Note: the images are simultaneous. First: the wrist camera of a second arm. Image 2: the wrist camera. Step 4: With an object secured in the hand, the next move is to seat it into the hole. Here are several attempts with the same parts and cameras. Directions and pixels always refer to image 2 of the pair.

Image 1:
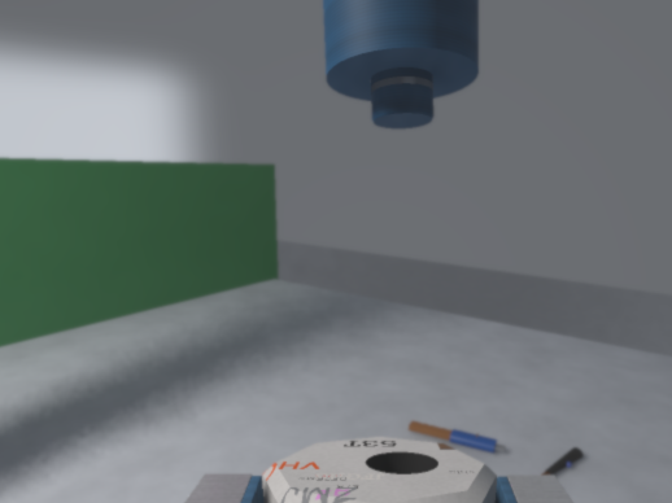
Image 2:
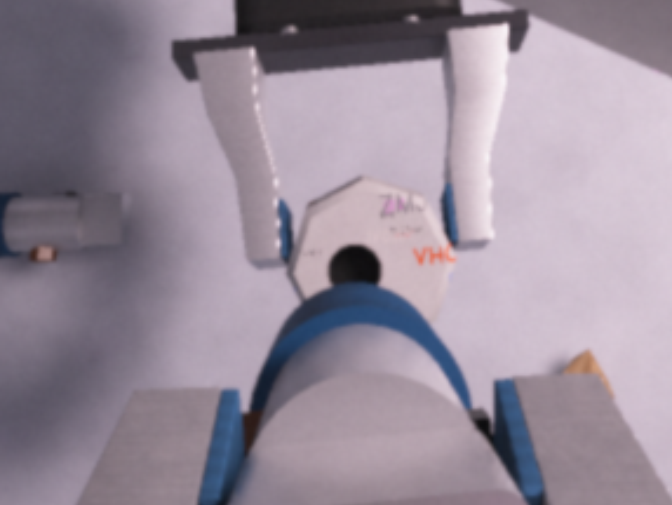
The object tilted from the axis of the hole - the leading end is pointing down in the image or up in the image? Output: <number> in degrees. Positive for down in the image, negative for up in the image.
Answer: 7

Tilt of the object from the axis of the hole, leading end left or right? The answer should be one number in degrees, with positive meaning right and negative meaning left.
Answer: -1

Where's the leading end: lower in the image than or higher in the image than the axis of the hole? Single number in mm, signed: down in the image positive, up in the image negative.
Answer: 2.7

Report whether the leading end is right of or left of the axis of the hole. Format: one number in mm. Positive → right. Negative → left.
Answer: 0.1
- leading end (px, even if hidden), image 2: (354, 363)

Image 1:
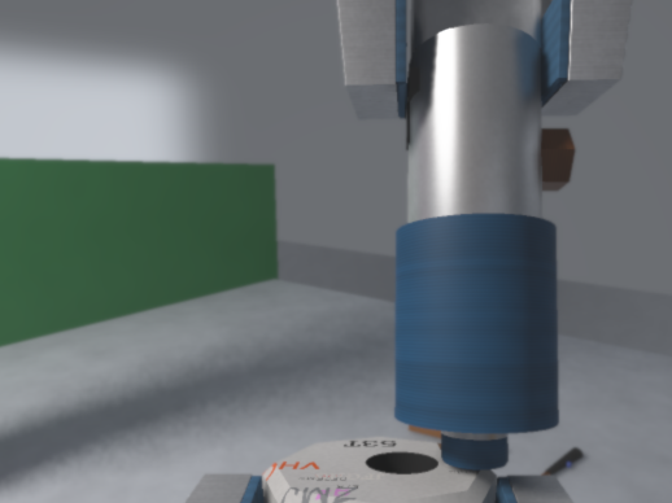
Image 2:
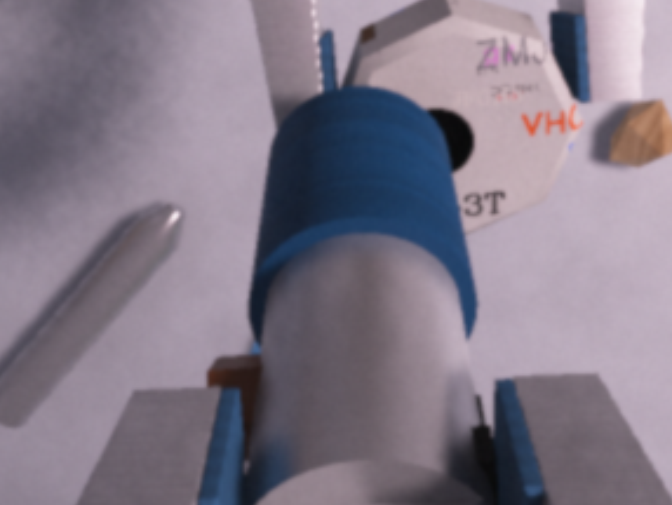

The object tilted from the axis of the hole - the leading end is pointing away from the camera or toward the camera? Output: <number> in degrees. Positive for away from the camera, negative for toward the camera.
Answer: -2

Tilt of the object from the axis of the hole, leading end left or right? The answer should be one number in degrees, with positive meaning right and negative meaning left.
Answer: 0

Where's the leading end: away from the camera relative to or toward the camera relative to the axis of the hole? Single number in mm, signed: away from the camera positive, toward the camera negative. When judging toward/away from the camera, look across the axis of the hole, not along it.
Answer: -2.9

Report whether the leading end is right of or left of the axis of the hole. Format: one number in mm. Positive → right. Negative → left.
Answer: -13.1
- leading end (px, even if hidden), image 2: (357, 140)

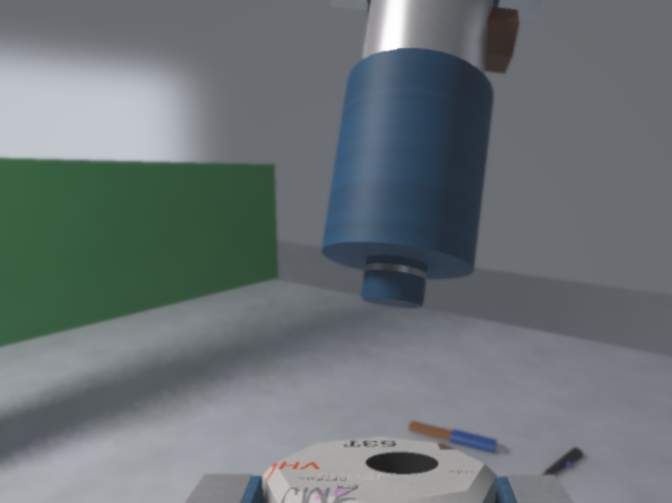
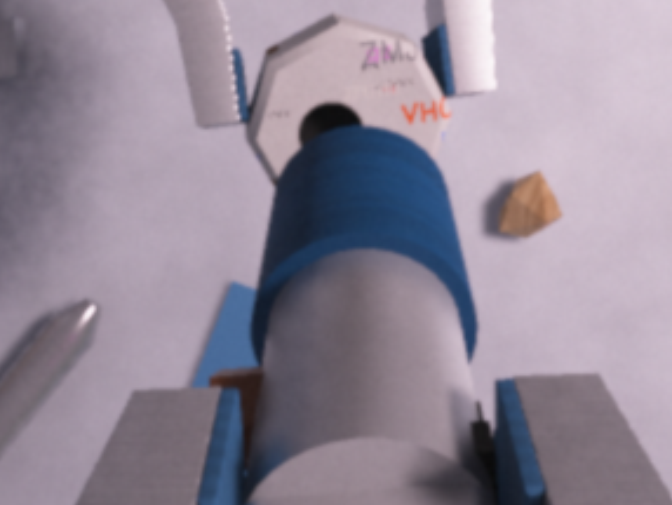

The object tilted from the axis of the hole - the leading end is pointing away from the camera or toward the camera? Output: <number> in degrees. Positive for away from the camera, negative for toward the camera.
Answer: -4

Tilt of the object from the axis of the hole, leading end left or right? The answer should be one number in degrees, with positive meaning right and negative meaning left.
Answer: 9

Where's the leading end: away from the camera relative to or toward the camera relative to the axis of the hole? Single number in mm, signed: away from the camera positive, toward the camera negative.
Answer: 1.3

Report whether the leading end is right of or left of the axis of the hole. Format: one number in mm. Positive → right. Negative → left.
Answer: 1.8
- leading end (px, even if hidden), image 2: (360, 185)
